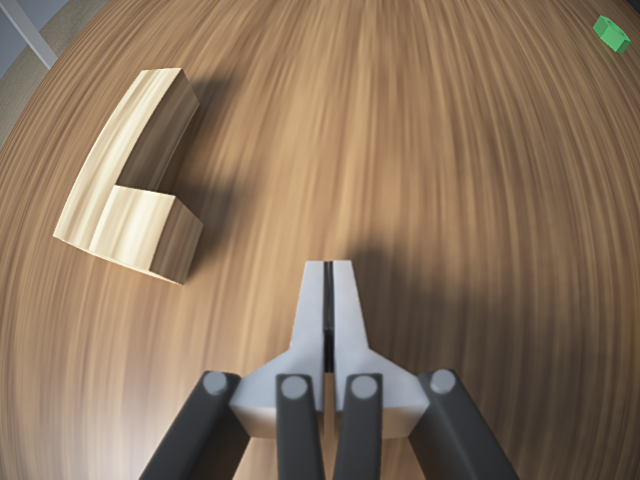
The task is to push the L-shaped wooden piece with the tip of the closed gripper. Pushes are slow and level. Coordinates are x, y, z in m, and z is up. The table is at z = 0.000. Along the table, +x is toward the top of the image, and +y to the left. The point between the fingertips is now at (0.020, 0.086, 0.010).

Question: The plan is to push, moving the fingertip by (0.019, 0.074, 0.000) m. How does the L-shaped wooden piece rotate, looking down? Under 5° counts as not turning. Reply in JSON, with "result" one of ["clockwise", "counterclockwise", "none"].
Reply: {"result": "clockwise"}

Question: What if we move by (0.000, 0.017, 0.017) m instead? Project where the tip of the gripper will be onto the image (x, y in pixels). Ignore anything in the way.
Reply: (261, 274)

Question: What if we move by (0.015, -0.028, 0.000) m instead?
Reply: (414, 237)

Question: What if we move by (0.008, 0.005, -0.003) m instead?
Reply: (314, 263)
